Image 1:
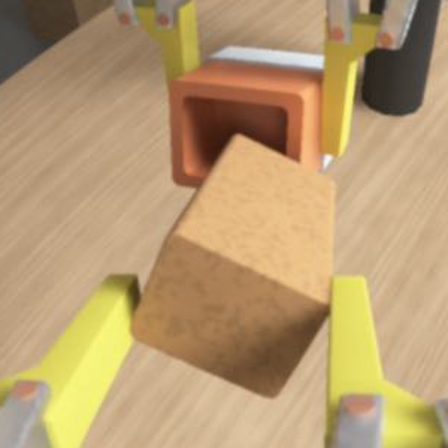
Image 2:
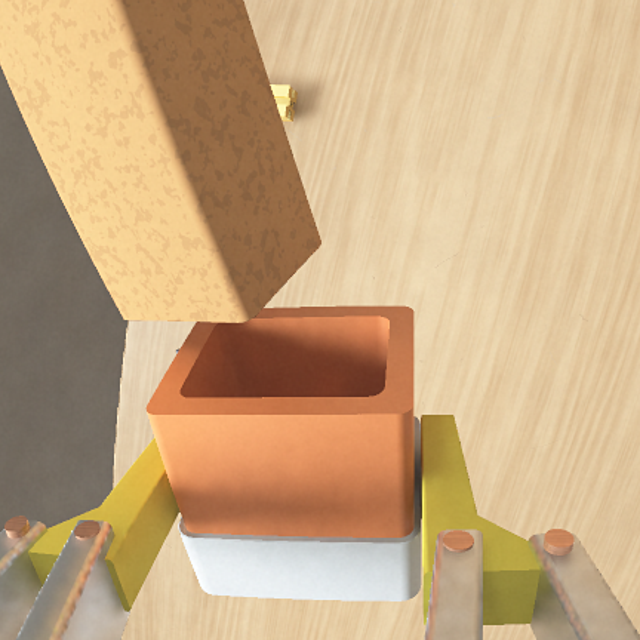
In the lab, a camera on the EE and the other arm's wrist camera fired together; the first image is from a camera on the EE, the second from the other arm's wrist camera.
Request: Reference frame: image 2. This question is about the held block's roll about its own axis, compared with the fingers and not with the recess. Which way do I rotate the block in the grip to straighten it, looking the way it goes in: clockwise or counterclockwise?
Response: counterclockwise

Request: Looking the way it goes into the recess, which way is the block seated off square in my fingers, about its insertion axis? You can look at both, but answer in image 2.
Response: Clockwise

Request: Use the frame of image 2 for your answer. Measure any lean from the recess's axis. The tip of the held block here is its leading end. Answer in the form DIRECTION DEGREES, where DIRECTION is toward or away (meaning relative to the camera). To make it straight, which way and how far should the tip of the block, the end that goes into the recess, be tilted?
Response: toward 2

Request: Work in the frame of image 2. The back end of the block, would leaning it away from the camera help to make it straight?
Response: Yes

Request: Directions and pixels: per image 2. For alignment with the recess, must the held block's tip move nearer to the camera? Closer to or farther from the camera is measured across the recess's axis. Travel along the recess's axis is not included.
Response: Yes

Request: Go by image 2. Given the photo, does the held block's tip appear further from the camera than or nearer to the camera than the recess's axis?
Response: Further

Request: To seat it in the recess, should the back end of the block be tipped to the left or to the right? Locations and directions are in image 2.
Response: right

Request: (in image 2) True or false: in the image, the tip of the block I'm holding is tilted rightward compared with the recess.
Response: True

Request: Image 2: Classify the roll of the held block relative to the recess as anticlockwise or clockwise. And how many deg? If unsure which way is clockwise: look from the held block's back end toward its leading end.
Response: Clockwise, 23°
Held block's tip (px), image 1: (266, 194)
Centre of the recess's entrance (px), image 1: (233, 142)
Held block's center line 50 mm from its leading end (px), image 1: (243, 265)
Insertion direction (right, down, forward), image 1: [0.25, -0.55, 0.80]
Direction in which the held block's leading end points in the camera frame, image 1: [0.04, -0.49, 0.87]
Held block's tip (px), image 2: (219, 280)
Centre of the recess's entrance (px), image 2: (290, 353)
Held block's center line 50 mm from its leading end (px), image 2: (123, 44)
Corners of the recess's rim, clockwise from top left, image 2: (218, 320), (390, 316), (384, 396), (175, 398)
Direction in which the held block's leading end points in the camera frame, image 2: [0.21, 0.70, 0.68]
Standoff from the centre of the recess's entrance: 10.3 mm
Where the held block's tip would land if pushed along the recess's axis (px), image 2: (227, 325)
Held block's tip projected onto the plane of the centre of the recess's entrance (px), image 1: (277, 181)
